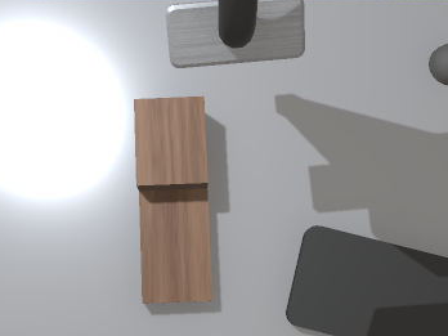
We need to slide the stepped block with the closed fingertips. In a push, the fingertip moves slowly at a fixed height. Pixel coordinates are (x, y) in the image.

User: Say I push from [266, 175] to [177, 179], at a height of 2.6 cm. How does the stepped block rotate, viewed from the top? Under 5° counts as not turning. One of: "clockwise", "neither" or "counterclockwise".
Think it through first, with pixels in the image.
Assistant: In the image, it goes mostly left.
The center of mass is at [172, 181].
The push's line passes through the center of mass.
Pushing left, through the center of mass, slides it with almost no turn.
Answer: neither
